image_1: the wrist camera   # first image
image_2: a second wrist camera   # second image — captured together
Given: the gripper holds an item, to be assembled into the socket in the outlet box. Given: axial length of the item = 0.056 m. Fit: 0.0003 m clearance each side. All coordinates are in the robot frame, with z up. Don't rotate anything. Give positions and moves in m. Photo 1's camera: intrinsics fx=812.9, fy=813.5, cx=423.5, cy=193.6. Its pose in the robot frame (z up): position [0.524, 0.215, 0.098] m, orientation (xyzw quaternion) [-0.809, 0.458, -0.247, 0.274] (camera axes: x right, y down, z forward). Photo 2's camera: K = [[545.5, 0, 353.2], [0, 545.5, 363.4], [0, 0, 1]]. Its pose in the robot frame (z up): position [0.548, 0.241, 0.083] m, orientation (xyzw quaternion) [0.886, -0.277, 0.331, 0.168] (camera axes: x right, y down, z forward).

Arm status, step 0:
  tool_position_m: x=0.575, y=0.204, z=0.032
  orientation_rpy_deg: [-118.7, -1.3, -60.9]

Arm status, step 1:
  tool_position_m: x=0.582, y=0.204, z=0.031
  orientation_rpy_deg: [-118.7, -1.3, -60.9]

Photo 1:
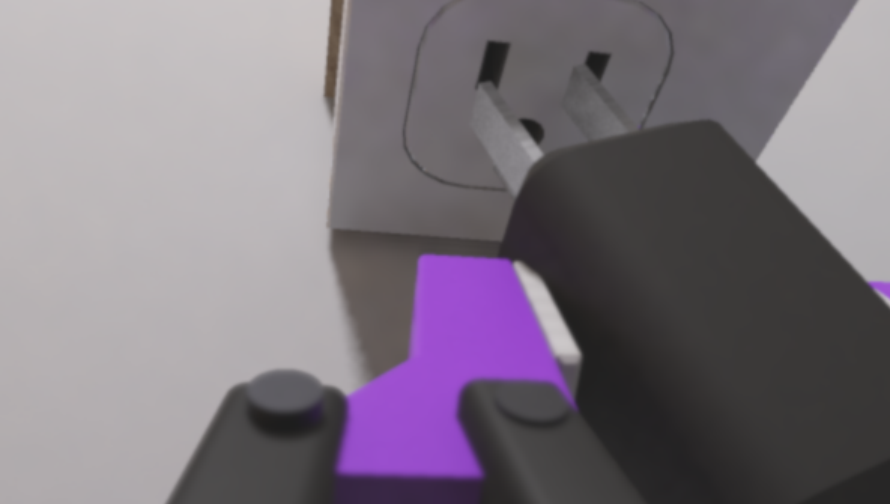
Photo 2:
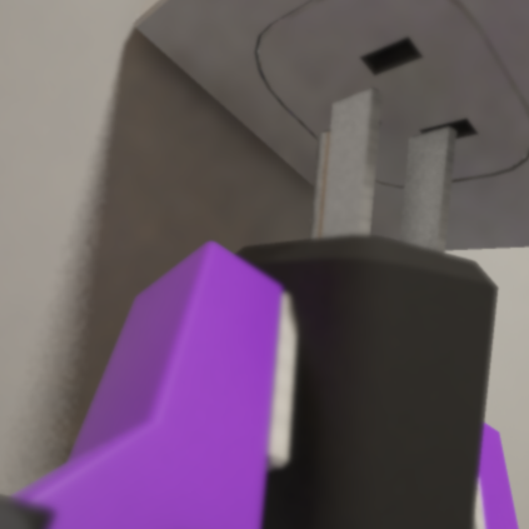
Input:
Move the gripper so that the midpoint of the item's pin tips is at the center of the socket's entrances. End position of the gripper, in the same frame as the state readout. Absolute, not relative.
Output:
x=0.588, y=0.204, z=0.030
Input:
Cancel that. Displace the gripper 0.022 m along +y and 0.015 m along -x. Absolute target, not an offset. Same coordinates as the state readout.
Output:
x=0.567, y=0.226, z=0.031
